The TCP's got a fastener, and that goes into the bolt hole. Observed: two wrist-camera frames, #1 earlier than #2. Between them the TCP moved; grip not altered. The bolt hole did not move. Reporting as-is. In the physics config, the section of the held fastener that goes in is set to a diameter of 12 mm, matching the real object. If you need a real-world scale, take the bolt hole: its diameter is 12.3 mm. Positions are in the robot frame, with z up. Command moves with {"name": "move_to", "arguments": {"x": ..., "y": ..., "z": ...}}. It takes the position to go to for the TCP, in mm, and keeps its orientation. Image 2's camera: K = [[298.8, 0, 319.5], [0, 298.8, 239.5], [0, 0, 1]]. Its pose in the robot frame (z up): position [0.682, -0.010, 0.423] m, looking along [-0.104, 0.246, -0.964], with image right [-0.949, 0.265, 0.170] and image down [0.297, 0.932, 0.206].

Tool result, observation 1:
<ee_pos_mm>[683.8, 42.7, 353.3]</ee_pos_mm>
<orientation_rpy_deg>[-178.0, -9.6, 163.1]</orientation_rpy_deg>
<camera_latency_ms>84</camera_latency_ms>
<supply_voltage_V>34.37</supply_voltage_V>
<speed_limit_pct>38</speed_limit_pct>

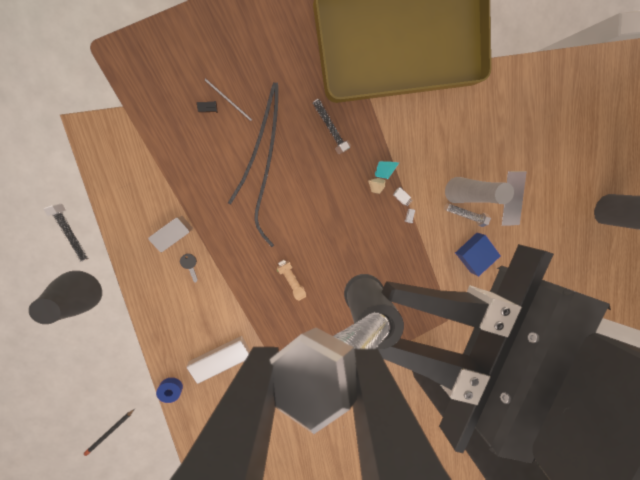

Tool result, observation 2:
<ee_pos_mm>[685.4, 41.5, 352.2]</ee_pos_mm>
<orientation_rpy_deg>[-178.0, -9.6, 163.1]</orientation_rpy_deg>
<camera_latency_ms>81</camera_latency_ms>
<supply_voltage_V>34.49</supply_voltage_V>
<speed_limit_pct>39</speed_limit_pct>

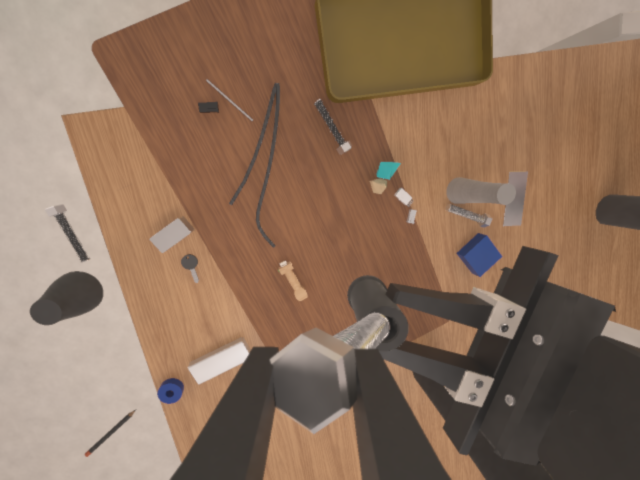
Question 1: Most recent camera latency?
81 ms

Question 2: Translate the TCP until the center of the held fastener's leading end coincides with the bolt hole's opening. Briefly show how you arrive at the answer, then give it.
Now at [685.4, 41.5, 352.2]
Move by [-4.0, 4.9, -2.9]
x: 685.4 - 4.0 = 681.4
y: 41.5 + 4.9 = 46.4
z: 352.2 - 2.9 = 349.3
So: {"name": "move_to", "arguments": {"x": 681.4, "y": 46.4, "z": 349.3}}

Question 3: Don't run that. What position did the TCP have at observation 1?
[683.8, 42.7, 353.3]
